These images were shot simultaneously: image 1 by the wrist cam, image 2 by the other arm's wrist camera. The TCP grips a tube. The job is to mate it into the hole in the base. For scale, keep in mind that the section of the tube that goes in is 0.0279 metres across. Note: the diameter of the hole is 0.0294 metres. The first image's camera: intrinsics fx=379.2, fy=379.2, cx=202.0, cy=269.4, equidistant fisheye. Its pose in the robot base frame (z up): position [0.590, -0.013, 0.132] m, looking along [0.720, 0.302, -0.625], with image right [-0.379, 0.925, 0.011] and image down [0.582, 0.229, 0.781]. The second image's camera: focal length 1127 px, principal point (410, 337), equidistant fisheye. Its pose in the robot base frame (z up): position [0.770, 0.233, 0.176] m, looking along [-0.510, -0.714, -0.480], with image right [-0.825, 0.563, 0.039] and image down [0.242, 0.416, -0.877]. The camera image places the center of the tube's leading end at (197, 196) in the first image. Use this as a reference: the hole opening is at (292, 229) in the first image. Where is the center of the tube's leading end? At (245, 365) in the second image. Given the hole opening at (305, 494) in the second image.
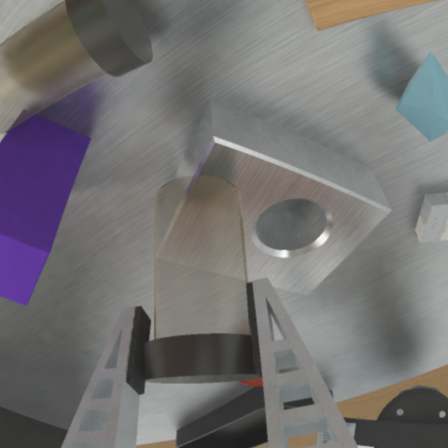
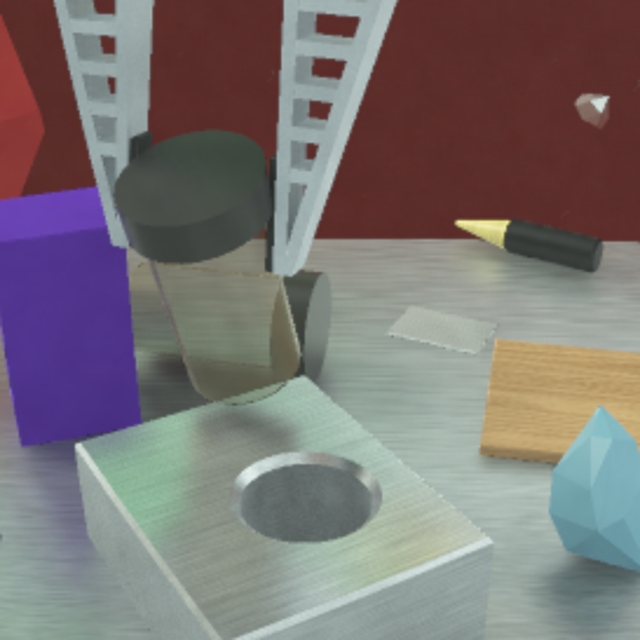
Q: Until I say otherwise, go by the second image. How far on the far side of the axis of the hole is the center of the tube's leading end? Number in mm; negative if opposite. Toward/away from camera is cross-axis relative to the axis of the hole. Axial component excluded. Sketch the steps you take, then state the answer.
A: The second image: tip at (245, 365), hole at (305, 494)
The first image: tip at (197, 196), hole at (292, 229)
Let g be the gap along the axis, d the offset away from the second image's camera, and s the offset to the right in the second image
s ≈ -12.9 mm
In the second image it looks 31.9 mm out along the axis: 0.8 g + 0.6 d + 0.02 s = 31.9
In the first image it looks -17.7 mm out along the axis: 0.73 g - 0.64 d - 0.24 s = -17.7
Solving: g = 8.5 mm, d = 42.2 mm
Answer: 42.2

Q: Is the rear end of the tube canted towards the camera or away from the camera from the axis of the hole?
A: Towards

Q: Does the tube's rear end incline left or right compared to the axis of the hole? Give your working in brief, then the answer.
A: Tip at (245, 365)
50 mm back along its center line: (197, 205)
If it were straight, that would be at (239, 172)
The difference has a component of 40.8 px left
At about 4.51 px/mm, that's 40.8 / 4.51 = 9.0 mm
Its rear end leans asin(9.0 / 50) = 10° that way, so its tip points right
Answer: Left
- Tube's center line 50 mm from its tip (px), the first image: (203, 351)
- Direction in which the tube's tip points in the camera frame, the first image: [-0.04, -0.94, 0.35]
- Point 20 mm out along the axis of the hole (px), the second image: (304, 417)
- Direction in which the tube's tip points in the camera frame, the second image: [0.11, 0.70, 0.70]
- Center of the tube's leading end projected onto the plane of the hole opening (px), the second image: (246, 394)
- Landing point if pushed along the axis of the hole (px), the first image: (197, 181)

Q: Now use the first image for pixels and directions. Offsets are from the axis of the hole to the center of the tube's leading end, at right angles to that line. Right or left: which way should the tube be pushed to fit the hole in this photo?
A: It should be pushed to the right.

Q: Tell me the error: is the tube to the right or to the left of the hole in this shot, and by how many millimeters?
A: To the left, 32.0 millimeters
